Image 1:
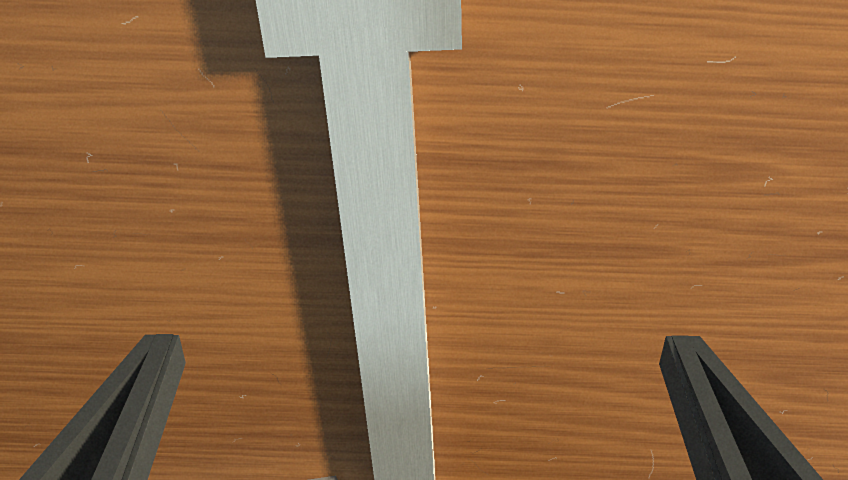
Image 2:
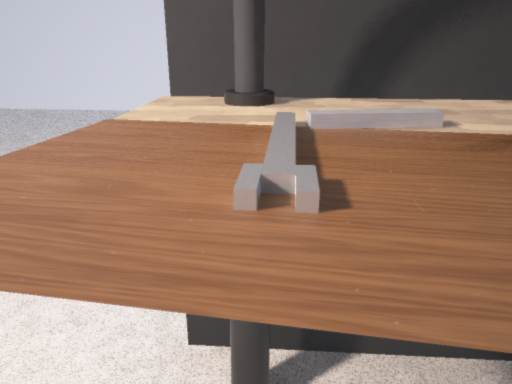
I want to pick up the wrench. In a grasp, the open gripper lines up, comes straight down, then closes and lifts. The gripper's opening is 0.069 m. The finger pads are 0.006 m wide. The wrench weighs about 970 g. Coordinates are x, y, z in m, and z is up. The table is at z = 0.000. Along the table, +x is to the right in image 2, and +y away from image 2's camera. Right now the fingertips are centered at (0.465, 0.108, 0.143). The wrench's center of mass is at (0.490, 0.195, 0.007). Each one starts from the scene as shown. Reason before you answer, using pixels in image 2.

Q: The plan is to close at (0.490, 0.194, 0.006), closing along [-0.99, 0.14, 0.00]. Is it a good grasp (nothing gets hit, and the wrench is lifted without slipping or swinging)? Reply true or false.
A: Open fingertips: (246, 148) and (318, 150)
Their height above the table: 0.006 m
Way in: clear.
The fingers overlap it by 0.008 m from their tips.
Width at the pads: 0.024 m
Once gripped, the pads press on it head-on.
Weight: about 970 g
Center of mass: (282, 148), 0.000 m horizontally from the middle of where it's gripped
The pads can hold that.
Answer: true

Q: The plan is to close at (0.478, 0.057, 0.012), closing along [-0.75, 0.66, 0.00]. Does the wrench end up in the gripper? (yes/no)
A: Open fingertips: (237, 183) and (323, 210)
Their height above the table: 0.012 m
Way in: a finger hits the wrench at (237, 180).
Answer: no
